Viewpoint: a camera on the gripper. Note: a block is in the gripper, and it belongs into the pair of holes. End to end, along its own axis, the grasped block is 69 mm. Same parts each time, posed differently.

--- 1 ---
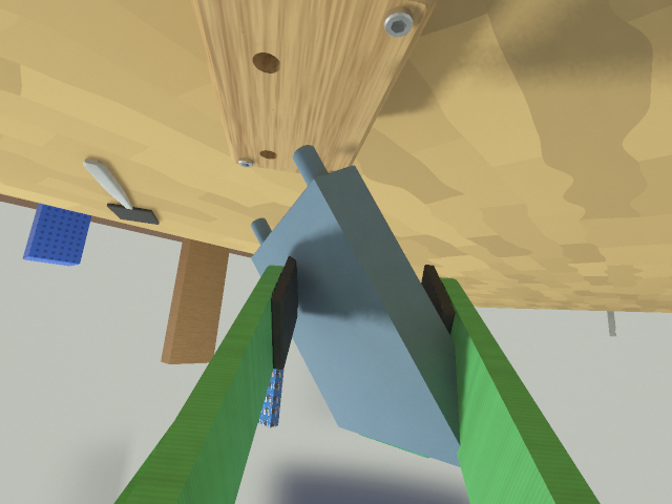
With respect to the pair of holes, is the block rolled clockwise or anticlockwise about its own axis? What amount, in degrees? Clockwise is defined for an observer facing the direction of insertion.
17 deg clockwise
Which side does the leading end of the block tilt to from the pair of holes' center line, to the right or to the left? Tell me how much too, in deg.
34 deg left
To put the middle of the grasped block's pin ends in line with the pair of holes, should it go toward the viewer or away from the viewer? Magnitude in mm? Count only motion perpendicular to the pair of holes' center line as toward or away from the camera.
3.8 mm toward
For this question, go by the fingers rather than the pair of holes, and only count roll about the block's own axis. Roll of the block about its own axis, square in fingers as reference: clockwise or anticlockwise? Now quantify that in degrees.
31 deg clockwise
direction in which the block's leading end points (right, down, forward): [-0.48, -0.88, 0.08]

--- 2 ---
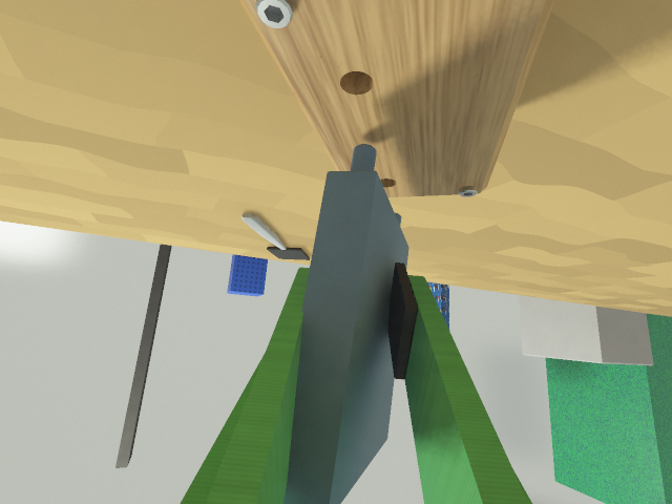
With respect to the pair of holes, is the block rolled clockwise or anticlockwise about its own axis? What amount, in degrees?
3 deg anticlockwise
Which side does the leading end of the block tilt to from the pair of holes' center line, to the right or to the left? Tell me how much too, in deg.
5 deg right
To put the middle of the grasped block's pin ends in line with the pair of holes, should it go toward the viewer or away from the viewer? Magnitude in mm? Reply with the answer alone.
18.3 mm toward
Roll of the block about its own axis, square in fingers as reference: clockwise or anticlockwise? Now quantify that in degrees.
18 deg anticlockwise
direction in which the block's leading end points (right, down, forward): [0.16, -0.96, 0.24]

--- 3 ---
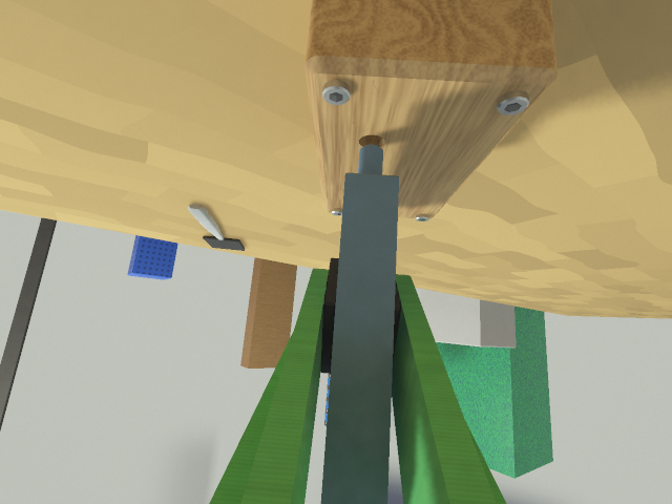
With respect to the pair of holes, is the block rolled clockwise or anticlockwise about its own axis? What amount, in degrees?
0 deg
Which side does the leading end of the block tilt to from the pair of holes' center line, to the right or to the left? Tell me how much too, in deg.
0 deg
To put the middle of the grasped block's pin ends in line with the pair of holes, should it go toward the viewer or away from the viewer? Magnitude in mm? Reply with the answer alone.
0.0 mm
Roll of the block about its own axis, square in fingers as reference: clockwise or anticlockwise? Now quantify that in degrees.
0 deg
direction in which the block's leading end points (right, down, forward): [0.07, -0.97, 0.22]

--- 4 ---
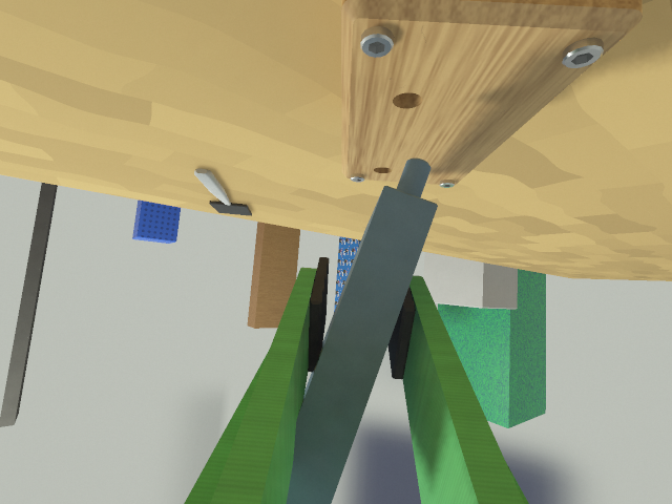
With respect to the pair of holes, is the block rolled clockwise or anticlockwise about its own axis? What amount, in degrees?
0 deg
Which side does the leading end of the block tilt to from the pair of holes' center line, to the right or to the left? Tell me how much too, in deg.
17 deg right
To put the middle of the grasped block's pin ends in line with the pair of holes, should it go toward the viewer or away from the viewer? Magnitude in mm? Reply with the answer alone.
4.8 mm toward
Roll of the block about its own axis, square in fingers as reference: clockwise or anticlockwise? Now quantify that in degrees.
0 deg
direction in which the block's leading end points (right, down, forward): [0.36, -0.93, 0.09]
